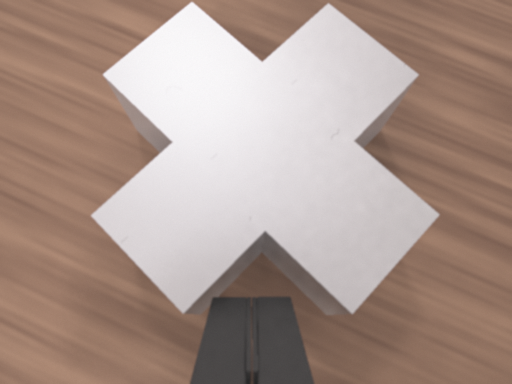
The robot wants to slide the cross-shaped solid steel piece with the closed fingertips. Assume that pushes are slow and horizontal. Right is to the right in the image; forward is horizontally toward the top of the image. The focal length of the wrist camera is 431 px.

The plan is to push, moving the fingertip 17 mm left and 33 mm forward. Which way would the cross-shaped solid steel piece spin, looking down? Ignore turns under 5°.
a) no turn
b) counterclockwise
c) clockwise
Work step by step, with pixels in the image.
The push goes from (251, 329) to (186, 193).
In the image, it goes mostly up.
The center of mass is at (262, 165).
The push's line passes left of the center of mass.
Pushing up, left of the center of mass, turns it clockwise.
Answer: c

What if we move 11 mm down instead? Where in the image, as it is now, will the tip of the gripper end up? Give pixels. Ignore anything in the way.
(251, 328)

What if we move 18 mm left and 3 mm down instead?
(178, 329)
